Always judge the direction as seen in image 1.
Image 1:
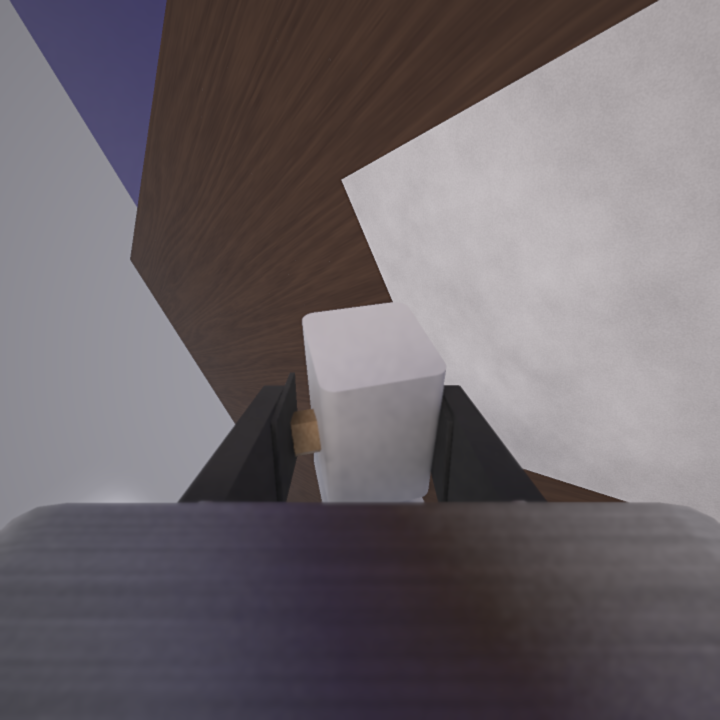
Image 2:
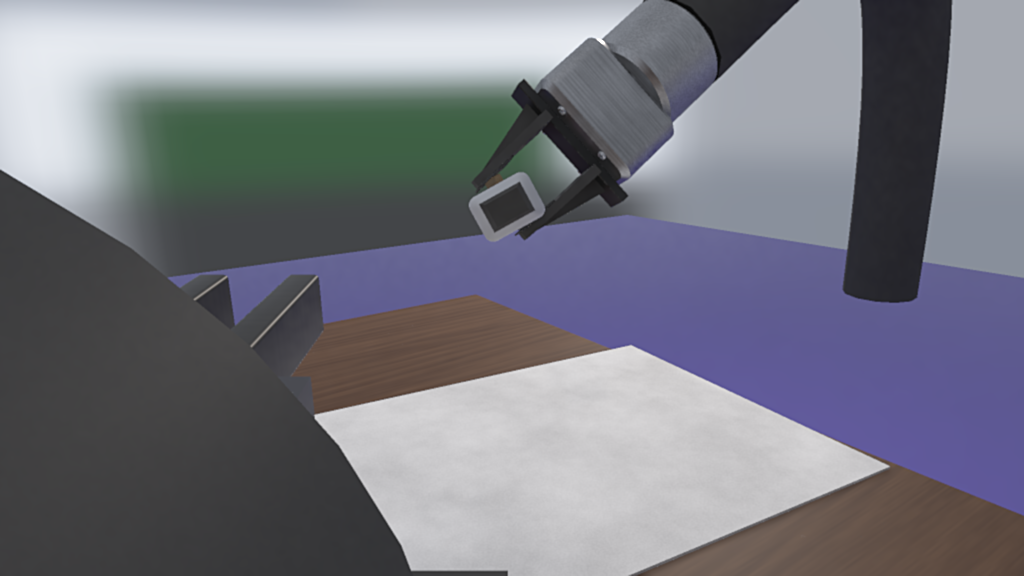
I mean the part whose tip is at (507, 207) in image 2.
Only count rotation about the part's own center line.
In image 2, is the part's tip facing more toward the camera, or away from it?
toward
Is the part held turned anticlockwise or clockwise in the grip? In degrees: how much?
anticlockwise, 14.0°
